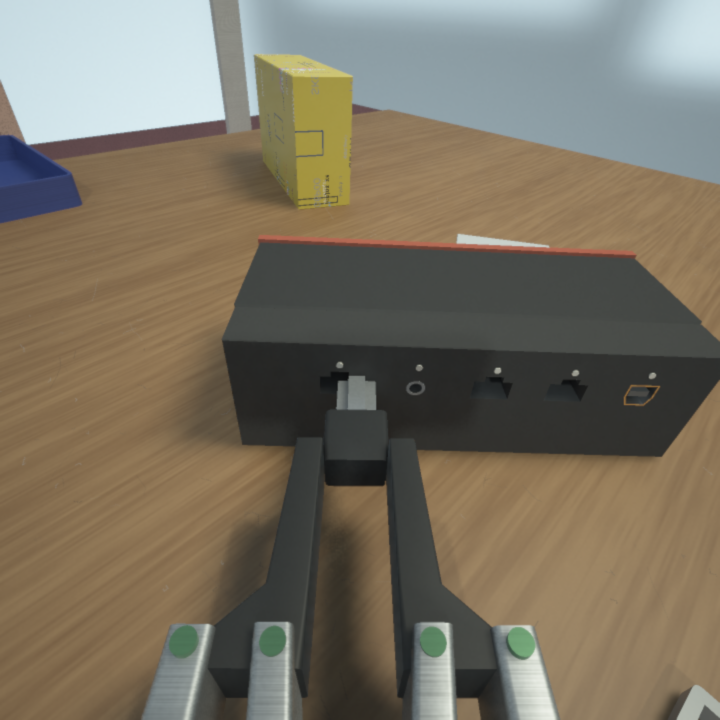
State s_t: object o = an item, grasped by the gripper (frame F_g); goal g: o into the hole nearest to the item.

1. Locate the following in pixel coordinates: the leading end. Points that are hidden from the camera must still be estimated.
[356, 388]

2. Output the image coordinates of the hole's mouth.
[339, 385]

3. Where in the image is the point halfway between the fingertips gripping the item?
[355, 459]

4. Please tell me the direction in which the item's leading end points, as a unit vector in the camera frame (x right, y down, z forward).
[0.00, -0.63, 0.78]

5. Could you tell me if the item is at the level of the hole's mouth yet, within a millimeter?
yes

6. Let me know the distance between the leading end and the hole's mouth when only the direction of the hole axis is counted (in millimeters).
0.2

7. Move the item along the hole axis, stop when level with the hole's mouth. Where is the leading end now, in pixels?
[356, 387]

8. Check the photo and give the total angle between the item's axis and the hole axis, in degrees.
0
